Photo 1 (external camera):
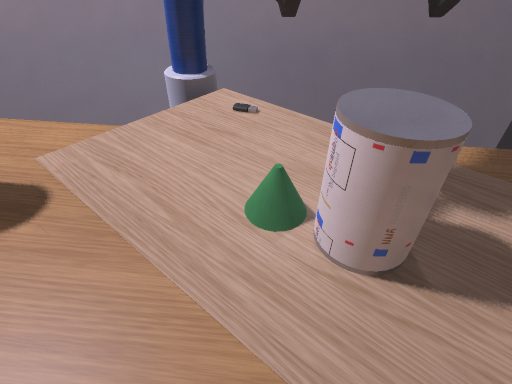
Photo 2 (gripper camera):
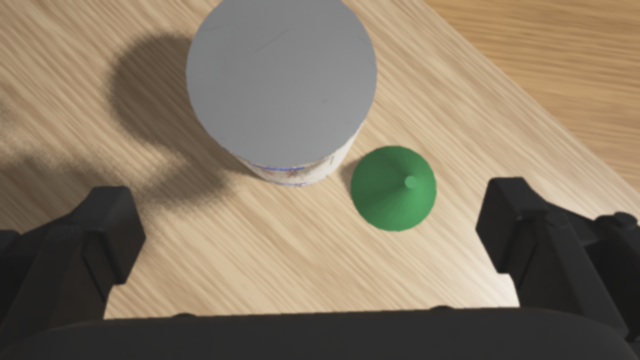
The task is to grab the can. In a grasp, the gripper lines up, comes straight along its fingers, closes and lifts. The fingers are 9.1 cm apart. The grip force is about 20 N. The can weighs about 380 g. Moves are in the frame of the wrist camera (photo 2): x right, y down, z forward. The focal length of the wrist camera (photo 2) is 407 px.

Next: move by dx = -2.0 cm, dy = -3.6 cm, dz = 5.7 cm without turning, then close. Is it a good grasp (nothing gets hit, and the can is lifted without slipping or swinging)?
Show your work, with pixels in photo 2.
Open fingertips: [152, 113] and [377, 109]
Their height above the table: 10.1 cm
Way in: clear.
The fingers overlap it by 1.8 cm from their tips.
Width at the pads: 7.1 cm
Once gripped, the pads press on it about 15° from head-on.
Weight: about 380 g
Center of mass: [289, 109]
The pads can hold that.
Answer: Yes

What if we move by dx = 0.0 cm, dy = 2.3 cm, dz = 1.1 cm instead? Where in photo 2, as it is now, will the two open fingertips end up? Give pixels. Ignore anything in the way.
[155, 290] and [466, 281]

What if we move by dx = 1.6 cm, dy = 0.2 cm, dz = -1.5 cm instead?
[179, 228] and [572, 218]
